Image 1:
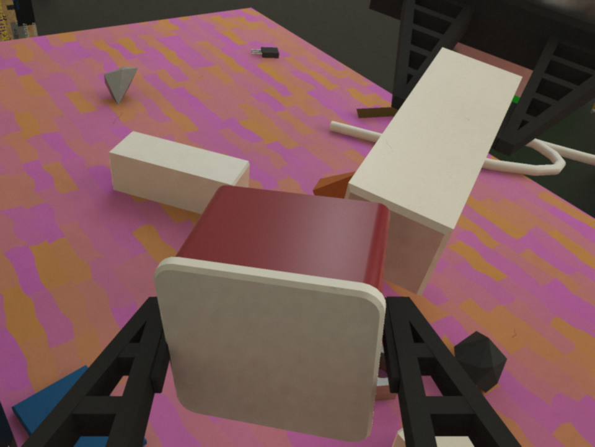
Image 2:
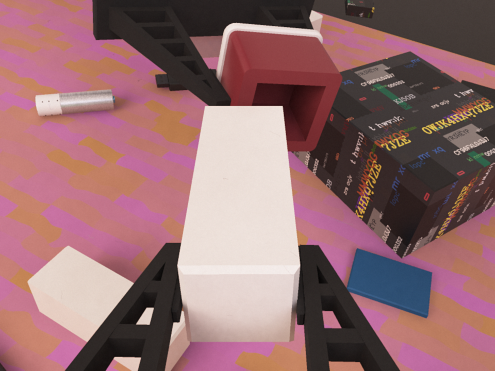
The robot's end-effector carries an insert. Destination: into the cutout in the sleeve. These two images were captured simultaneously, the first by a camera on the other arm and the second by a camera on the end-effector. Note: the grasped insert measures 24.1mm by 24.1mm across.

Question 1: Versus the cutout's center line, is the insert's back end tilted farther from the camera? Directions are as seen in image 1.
No

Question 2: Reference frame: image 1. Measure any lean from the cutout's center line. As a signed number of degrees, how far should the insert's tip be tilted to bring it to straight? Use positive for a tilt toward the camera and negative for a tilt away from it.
+10°

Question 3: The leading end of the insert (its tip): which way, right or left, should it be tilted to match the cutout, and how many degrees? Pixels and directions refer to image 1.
Right, 14°

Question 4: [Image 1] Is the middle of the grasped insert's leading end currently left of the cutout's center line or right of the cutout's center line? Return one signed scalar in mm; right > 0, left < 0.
+16.7

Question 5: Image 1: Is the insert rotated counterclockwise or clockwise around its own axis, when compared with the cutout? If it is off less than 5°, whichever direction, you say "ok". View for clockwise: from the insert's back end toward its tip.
Counterclockwise

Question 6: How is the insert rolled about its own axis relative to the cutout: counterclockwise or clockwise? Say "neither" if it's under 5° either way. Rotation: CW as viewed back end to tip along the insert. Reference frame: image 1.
Counterclockwise
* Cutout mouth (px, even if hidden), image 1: [300, 263]
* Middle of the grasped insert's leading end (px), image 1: [384, 245]
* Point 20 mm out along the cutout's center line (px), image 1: [318, 211]
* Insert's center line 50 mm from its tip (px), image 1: [449, 129]
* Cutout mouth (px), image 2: [283, 114]
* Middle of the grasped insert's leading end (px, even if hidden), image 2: [244, 137]
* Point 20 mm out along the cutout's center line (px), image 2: [299, 152]
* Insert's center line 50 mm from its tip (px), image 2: [241, 242]
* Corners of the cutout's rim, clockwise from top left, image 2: [257, 82], [326, 86], [305, 141], [242, 140]
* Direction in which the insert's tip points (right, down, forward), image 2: [0.00, -0.59, 0.81]
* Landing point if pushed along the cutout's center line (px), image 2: [237, 115]
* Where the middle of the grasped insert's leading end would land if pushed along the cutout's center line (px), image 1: [379, 278]

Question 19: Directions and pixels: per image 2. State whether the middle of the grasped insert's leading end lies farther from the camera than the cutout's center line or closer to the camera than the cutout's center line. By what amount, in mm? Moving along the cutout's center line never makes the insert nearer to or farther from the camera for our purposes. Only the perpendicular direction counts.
Closer, 7.1 mm

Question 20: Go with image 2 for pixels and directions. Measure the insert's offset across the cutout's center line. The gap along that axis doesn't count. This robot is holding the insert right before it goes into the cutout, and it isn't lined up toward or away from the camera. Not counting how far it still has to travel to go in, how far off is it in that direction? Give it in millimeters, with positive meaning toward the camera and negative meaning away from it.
+7.1 mm

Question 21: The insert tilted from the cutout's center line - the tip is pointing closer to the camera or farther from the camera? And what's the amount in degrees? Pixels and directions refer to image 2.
Farther, 14°

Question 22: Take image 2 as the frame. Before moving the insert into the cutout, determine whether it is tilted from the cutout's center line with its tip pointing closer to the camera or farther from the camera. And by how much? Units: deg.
Farther, 14°
